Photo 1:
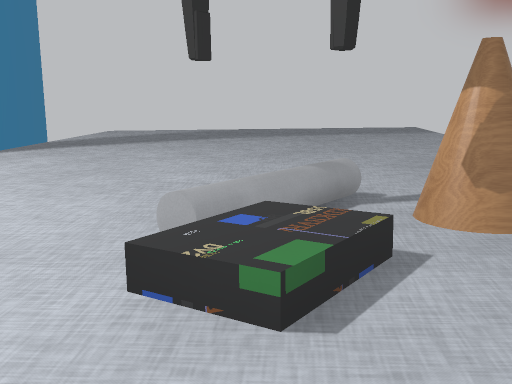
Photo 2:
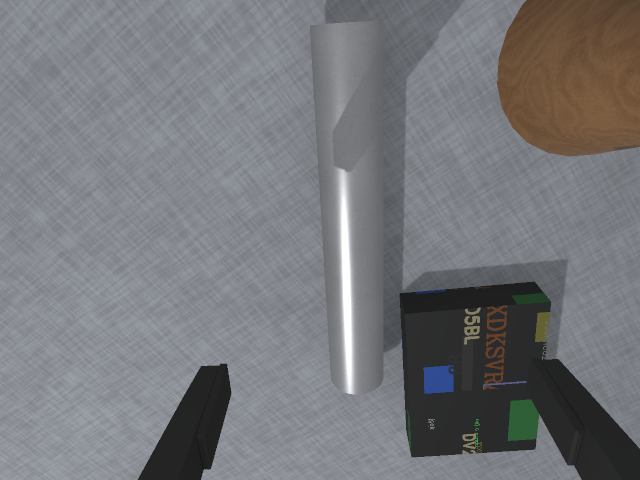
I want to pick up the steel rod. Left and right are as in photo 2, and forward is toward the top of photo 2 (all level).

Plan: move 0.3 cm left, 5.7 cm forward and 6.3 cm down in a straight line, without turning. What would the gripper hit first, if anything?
Nothing
